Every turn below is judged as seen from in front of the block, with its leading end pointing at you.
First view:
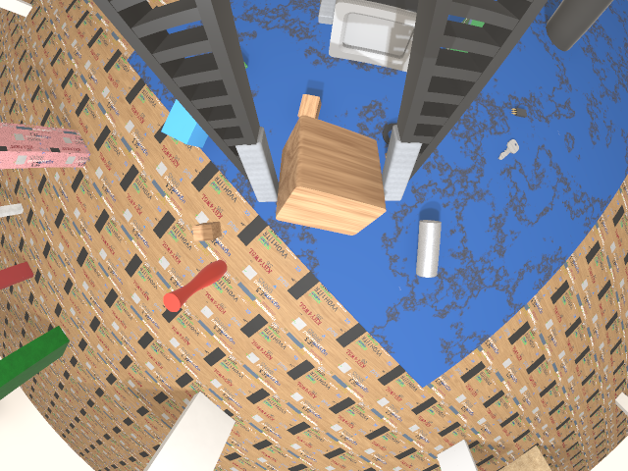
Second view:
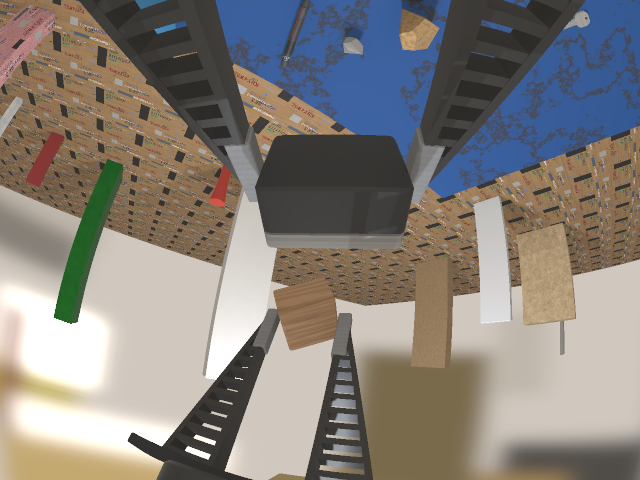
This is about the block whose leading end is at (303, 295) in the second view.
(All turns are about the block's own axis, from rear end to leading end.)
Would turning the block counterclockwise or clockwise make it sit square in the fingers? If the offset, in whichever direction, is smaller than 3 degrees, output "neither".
clockwise
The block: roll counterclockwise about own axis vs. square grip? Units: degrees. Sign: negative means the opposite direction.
26
